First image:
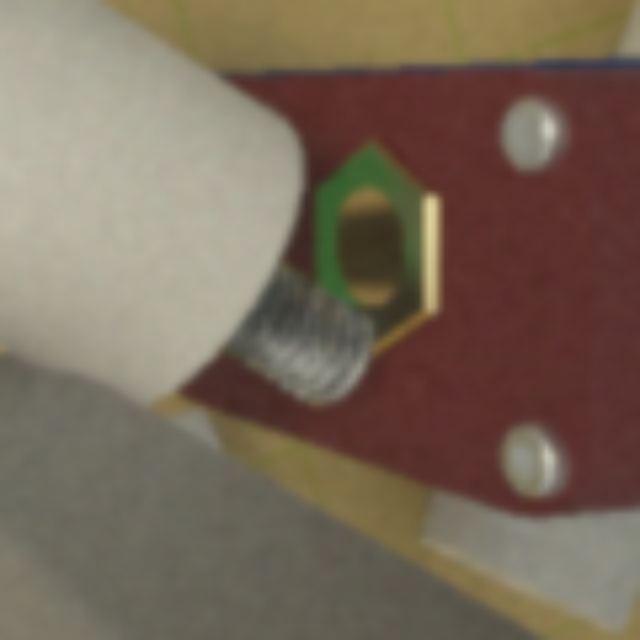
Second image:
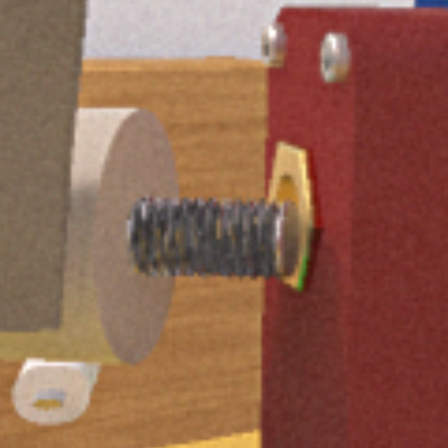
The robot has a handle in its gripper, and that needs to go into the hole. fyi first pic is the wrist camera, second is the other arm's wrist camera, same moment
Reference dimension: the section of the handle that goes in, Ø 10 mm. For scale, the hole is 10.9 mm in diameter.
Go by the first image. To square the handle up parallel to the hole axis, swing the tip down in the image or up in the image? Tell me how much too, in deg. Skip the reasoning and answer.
Up, 31°
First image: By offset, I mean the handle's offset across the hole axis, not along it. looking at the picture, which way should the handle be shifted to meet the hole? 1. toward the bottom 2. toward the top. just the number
2
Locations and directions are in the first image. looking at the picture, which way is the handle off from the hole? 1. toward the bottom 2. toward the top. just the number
1
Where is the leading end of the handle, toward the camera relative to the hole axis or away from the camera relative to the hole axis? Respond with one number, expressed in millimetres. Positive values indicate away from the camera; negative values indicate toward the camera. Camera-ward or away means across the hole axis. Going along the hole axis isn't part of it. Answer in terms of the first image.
+3
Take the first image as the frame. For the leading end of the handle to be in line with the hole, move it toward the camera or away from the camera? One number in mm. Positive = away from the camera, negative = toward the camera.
-3
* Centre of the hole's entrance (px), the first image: (369, 246)
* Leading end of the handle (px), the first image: (338, 359)
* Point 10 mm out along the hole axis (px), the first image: (276, 249)
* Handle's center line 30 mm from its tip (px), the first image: (87, 198)
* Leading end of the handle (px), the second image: (291, 239)
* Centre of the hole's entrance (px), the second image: (287, 215)
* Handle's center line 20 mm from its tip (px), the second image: (132, 236)
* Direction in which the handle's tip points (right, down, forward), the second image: [0.99, 0.01, -0.11]
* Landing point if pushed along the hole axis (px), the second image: (311, 238)
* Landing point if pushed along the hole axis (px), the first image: (361, 358)
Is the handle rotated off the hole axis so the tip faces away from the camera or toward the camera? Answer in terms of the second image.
Toward
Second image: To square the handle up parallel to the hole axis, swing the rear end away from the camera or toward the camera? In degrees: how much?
Toward, 31°
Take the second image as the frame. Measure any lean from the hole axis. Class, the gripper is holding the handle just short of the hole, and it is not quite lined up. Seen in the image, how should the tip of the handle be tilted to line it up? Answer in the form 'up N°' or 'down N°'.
up 3°
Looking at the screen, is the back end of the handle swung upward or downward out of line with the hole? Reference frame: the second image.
upward
